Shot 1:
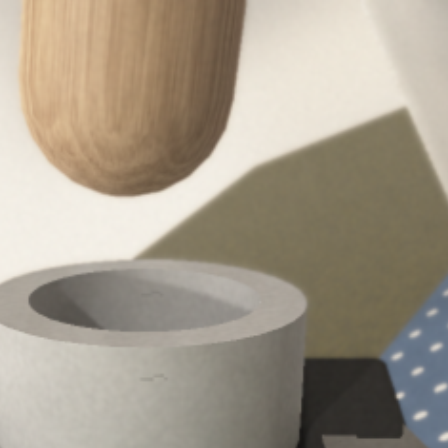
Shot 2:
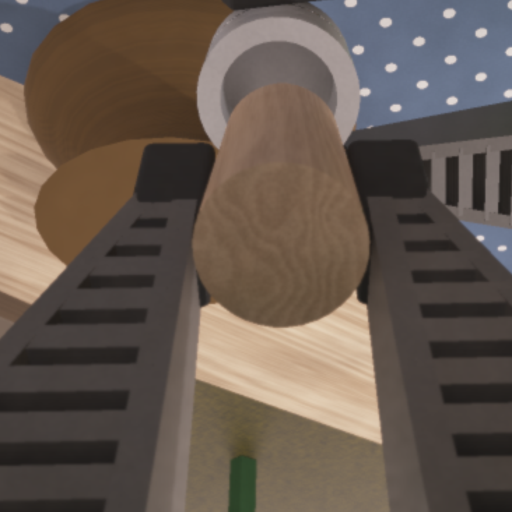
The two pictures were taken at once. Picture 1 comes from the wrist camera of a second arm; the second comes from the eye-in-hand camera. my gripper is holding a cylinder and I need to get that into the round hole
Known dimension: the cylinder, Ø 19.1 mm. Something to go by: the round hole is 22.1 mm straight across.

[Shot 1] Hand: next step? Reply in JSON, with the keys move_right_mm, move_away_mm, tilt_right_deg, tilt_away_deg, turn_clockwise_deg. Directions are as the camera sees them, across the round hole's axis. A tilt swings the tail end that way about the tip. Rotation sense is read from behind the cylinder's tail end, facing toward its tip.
{"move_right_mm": 2.5, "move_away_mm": 0.4, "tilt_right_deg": -6, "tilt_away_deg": 0, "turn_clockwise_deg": 0}
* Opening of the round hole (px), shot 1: (144, 297)
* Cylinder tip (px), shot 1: (116, 193)
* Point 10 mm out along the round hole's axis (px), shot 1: (144, 191)
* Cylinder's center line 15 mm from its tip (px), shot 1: (133, 17)
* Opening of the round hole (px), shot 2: (278, 99)
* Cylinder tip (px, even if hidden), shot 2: (282, 128)
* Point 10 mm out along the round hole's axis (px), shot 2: (278, 115)
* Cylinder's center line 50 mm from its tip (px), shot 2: (281, 216)
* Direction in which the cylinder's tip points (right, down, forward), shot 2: [-0.01, -0.32, 0.95]
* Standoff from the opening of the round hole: 10 mm
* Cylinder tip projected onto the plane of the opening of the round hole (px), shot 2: (282, 112)
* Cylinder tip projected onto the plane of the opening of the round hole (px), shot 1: (117, 298)
